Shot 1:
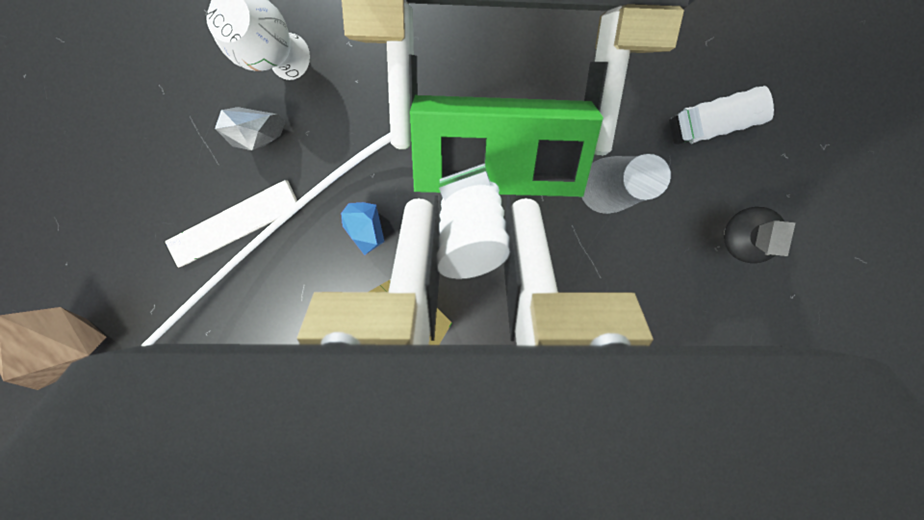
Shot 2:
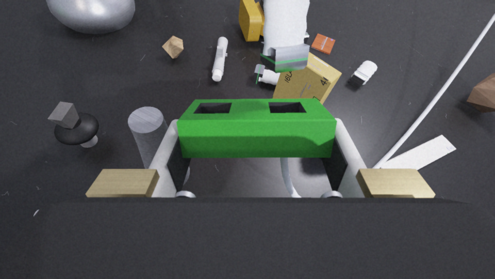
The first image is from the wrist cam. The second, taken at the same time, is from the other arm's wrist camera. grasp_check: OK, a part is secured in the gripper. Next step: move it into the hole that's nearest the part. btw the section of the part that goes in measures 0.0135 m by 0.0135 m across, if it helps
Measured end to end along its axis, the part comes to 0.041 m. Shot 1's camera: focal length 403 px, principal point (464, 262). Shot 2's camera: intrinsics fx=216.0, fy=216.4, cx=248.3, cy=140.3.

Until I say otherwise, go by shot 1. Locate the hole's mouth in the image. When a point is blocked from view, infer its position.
(463, 158)
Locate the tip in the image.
(469, 190)
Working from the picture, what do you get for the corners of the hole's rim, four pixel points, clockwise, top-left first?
(440, 136), (486, 137), (483, 179), (441, 177)
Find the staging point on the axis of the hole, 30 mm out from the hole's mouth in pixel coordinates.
(462, 207)
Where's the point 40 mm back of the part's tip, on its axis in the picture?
(473, 258)
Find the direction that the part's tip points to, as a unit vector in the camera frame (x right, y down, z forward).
[-0.01, -0.51, 0.86]
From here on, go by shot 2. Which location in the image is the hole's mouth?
(286, 107)
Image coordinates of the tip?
(282, 66)
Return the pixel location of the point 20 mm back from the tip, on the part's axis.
(286, 8)
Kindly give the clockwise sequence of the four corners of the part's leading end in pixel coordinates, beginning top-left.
(263, 64), (288, 61), (303, 69), (275, 73)
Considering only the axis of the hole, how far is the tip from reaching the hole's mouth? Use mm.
16 mm
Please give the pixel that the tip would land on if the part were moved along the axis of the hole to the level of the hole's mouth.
(280, 105)
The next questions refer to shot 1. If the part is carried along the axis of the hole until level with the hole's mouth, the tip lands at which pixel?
(469, 166)
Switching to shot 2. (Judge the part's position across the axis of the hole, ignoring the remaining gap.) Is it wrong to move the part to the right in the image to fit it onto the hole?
No
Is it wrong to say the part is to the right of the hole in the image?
Yes
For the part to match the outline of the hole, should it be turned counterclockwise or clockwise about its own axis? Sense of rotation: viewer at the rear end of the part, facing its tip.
Clockwise
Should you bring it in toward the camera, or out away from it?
In toward the camera
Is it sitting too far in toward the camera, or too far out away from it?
Too far out away from it
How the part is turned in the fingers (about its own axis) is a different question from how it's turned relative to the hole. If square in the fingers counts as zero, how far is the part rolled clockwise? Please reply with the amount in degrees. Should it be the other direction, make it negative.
-19.4
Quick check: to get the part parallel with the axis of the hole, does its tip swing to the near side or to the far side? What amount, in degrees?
Near side, 8.4 degrees
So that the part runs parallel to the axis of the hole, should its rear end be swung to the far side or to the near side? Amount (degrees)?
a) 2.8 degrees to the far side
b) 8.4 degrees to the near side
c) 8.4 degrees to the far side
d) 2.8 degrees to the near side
c
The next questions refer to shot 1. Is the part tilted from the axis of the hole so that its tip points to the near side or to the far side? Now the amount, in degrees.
Far side, 8.4 degrees
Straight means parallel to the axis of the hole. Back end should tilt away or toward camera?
away
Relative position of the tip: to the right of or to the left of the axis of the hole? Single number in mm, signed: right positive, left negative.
2
